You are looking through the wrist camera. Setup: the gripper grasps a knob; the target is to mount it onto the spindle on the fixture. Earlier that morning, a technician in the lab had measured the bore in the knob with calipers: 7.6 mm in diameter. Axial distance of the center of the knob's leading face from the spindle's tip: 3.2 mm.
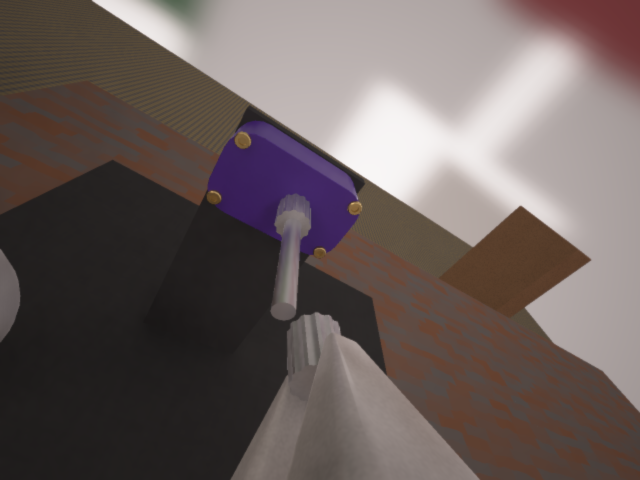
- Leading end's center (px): [313, 332]
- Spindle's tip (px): [283, 311]
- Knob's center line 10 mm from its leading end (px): [317, 361]
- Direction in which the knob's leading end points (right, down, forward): [-0.12, -0.50, 0.86]
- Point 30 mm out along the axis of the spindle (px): [271, 421]
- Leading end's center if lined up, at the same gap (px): [282, 320]
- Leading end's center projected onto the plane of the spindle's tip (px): [313, 323]
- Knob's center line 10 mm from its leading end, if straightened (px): [313, 363]

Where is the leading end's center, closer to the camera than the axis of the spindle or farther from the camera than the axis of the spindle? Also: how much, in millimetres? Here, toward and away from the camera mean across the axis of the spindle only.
4.7 mm farther

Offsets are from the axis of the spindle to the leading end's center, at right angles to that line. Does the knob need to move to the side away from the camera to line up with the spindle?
No

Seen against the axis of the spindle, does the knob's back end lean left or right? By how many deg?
5° right

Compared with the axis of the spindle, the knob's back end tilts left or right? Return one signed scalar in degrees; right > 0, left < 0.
5

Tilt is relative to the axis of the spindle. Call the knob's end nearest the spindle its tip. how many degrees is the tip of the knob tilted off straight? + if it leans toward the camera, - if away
-3°

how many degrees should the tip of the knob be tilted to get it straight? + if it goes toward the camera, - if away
+3°
